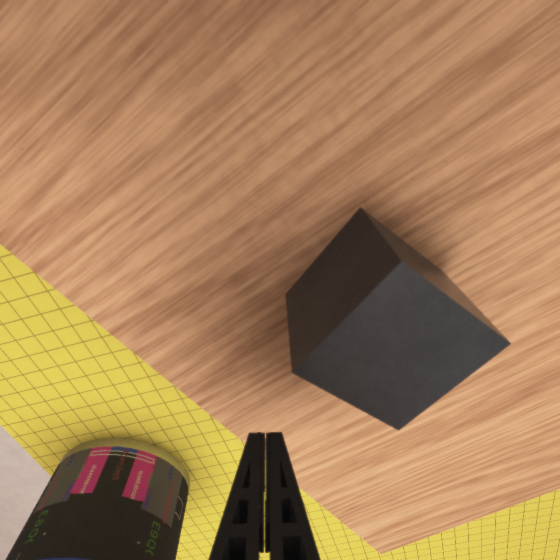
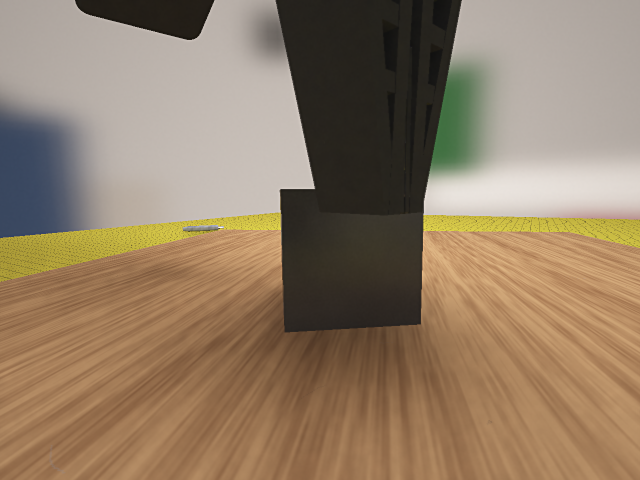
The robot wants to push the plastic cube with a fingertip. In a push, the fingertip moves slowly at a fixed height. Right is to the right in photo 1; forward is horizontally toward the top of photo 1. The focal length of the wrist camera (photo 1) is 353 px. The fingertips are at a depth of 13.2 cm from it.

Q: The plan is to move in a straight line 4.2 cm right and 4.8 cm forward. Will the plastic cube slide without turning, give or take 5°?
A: Yes.
